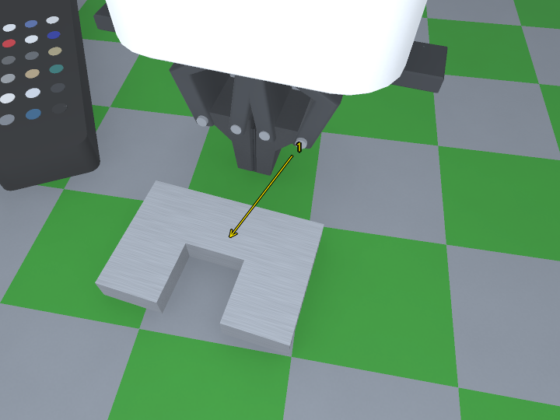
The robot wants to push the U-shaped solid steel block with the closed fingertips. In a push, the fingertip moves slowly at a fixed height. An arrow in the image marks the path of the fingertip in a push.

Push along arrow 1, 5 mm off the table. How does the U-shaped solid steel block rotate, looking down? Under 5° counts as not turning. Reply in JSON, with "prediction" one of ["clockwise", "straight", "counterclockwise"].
{"prediction": "straight"}
